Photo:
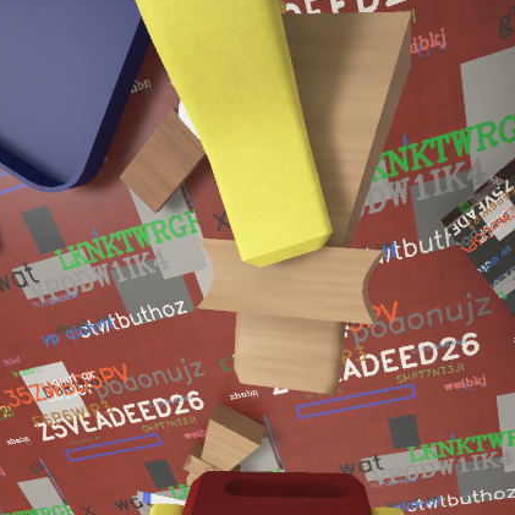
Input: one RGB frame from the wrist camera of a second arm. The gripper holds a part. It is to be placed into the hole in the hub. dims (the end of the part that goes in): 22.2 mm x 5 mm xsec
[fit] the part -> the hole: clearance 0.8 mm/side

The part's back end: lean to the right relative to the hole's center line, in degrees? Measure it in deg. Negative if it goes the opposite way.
3
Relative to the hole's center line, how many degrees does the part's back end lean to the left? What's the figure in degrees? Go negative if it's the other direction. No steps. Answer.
-3
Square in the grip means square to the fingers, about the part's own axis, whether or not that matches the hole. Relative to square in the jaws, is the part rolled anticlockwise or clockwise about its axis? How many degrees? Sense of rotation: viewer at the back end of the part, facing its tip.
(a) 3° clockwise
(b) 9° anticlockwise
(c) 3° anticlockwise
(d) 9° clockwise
d
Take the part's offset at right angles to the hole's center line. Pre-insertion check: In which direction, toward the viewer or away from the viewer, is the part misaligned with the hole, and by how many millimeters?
Away from the viewer, 17 mm
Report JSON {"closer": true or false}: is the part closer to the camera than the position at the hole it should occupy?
{"closer": false}
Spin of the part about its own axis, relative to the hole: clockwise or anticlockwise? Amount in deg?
13° clockwise
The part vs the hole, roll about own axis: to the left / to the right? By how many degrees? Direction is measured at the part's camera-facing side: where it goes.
13° left
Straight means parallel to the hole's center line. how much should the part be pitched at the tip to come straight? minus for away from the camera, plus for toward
-6°
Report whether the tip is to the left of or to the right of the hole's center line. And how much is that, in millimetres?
1 mm left
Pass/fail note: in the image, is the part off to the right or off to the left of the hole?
Off to the left
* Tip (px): (285, 386)
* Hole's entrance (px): (287, 488)
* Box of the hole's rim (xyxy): [224, 478, 350, 497]
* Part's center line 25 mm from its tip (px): (294, 260)
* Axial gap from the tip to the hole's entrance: 14 mm
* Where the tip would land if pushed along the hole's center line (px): (284, 449)
